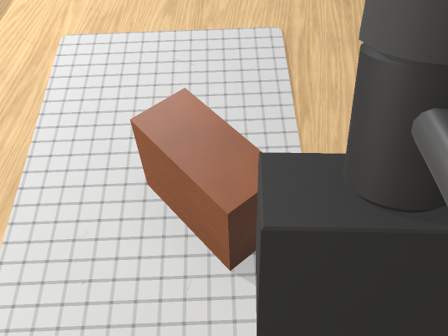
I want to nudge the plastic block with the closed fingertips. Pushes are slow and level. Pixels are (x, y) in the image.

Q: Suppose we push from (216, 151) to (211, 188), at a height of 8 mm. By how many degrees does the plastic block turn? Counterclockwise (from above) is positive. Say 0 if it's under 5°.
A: 12
